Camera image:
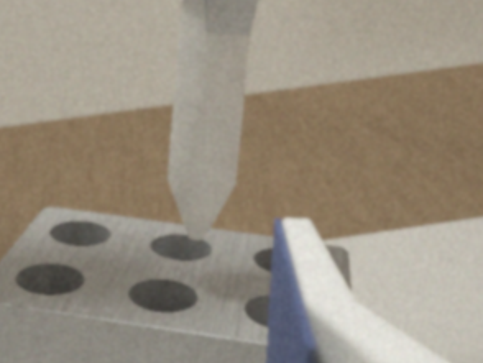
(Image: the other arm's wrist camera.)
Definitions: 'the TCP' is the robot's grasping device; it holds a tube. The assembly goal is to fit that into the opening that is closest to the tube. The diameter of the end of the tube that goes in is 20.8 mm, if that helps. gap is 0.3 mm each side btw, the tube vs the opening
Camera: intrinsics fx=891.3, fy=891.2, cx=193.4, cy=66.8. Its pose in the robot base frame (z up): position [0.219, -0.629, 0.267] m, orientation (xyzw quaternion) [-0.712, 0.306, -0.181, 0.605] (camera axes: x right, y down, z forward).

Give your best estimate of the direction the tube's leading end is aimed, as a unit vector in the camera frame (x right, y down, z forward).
[-0.08, 0.97, 0.23]

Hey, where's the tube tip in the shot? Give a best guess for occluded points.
(196, 236)

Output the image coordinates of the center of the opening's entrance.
(163, 295)

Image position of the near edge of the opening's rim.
(161, 312)

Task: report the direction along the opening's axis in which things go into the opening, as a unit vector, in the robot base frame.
[-0.13, 0.15, -0.98]

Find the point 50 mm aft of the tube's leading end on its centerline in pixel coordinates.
(210, 81)

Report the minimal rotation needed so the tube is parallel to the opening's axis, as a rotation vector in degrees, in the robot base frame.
[0, 0, 0]

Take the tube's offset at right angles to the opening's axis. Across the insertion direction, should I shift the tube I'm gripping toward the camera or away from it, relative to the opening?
I should shift it toward the camera.

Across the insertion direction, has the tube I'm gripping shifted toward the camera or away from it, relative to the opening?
It has shifted away from the camera.

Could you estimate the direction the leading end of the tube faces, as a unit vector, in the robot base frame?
[-0.13, 0.15, -0.98]

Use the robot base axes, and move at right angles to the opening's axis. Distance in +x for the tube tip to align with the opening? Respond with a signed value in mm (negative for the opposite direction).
-11.3

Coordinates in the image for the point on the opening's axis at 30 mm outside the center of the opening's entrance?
(170, 203)

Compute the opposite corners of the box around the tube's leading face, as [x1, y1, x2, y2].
[188, 233, 204, 240]

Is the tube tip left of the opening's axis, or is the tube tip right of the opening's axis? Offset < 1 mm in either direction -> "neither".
Right

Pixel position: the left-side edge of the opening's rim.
(128, 292)

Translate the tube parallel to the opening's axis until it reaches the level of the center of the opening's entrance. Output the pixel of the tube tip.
(191, 286)
